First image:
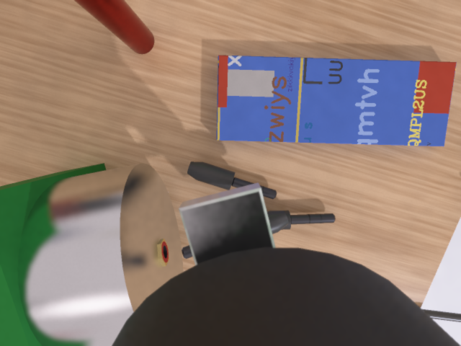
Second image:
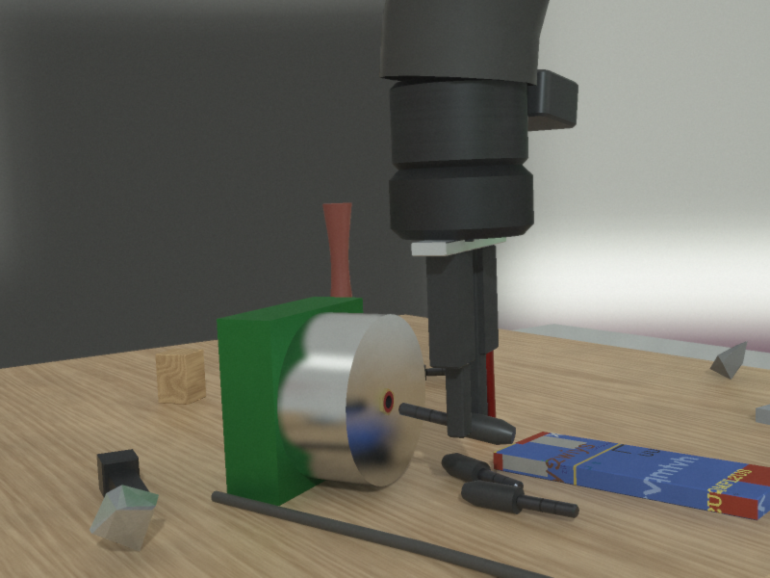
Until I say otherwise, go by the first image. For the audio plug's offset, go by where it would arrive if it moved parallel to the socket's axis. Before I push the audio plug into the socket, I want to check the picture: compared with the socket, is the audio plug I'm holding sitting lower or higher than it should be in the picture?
lower
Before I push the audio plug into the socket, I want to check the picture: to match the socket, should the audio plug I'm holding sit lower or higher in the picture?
higher
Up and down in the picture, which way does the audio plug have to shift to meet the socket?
Up
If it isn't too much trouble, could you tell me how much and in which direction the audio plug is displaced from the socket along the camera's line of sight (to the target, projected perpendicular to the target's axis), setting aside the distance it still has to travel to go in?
3.1 mm away from the camera
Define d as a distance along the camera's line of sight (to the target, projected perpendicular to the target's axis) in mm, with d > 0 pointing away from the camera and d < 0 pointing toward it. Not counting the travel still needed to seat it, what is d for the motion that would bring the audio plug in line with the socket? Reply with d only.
-3.1
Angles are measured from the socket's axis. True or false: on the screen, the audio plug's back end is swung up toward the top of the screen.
True
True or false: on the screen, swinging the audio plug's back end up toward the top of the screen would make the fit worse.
True
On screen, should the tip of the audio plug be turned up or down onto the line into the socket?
up
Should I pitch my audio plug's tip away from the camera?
Yes.
